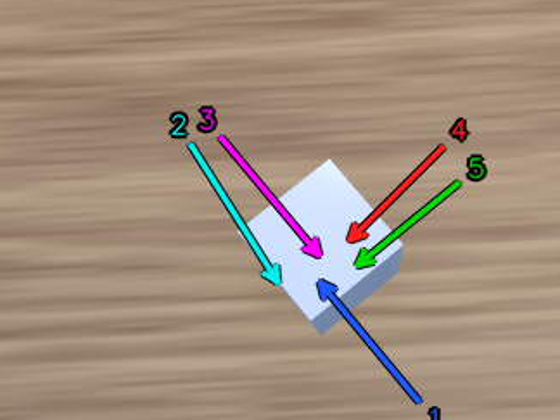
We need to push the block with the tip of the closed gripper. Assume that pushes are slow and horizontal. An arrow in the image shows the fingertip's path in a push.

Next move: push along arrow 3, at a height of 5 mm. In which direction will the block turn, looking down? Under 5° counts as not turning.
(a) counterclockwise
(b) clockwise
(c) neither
c
